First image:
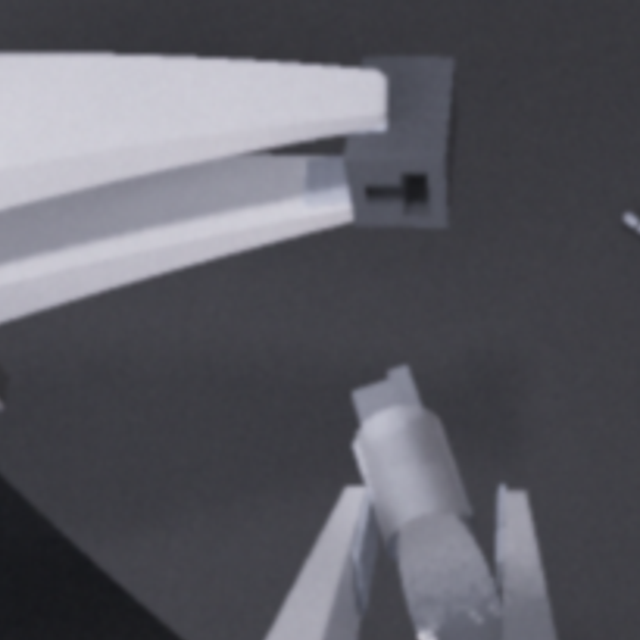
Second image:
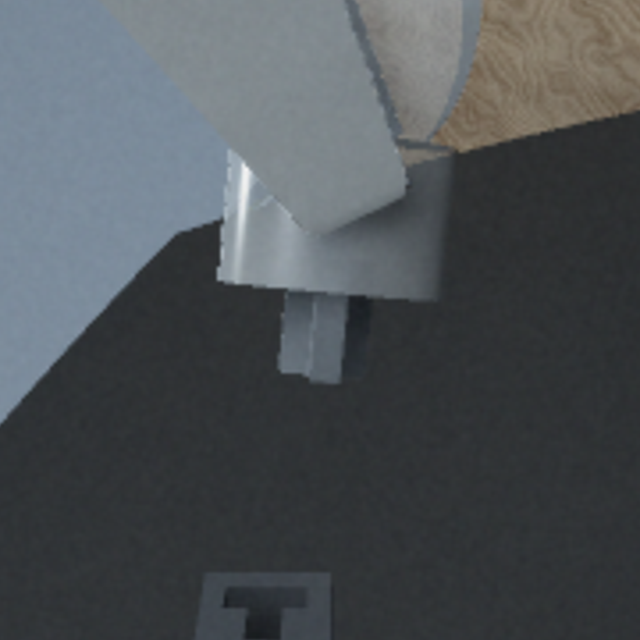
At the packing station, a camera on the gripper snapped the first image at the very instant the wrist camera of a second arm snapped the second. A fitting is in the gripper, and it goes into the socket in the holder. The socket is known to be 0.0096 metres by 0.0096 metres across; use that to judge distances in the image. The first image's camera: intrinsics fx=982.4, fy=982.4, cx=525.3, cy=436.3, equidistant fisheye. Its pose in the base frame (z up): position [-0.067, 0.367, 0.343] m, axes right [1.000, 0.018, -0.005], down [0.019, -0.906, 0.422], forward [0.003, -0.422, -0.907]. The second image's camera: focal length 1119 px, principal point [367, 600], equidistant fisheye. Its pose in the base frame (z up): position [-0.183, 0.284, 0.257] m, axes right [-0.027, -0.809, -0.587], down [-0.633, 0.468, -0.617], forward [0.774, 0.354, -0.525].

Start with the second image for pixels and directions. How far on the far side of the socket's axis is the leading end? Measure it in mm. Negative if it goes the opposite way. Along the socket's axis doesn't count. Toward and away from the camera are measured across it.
-1
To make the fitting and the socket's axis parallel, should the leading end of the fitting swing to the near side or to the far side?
Far side
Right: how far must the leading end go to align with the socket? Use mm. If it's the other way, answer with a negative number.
-7
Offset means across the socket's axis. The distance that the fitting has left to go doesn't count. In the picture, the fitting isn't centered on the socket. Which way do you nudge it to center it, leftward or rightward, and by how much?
Leftward, 7 mm
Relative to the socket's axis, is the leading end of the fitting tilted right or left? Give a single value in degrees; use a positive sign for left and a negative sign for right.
7
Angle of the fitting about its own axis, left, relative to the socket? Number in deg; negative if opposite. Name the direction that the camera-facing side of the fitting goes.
-3
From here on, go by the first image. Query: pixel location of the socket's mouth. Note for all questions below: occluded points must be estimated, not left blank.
[397, 195]
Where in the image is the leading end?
[381, 386]
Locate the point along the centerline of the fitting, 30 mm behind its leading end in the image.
[448, 586]
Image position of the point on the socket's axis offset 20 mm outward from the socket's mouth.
[384, 301]
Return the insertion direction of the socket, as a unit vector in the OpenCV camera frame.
[0.02, -0.88, 0.48]
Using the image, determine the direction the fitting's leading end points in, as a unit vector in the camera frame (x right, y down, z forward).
[-0.34, -0.87, 0.36]
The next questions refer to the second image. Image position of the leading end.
[322, 377]
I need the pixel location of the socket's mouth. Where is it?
[264, 612]
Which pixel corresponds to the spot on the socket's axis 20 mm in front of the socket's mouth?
[255, 461]
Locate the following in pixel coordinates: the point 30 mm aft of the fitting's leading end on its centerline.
[353, 69]
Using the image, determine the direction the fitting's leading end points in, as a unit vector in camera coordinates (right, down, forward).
[-0.10, 0.94, 0.31]
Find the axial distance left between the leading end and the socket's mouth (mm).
30 mm
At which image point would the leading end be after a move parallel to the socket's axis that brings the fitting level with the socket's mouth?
[325, 613]
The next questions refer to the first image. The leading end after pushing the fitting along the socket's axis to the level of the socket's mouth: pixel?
[399, 224]
